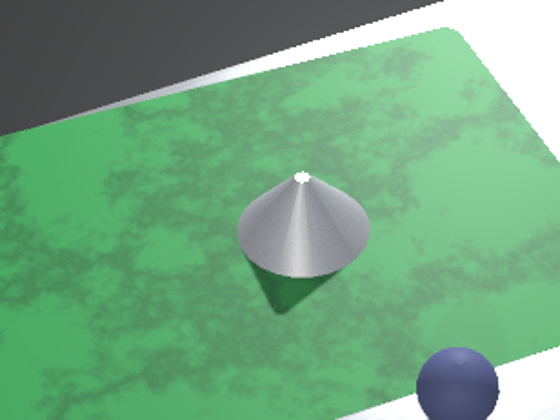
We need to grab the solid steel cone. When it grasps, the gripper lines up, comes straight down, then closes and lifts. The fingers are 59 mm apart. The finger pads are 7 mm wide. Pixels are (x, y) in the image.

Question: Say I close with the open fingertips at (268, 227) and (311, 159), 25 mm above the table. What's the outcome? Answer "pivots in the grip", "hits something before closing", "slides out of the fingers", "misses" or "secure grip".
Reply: slides out of the fingers
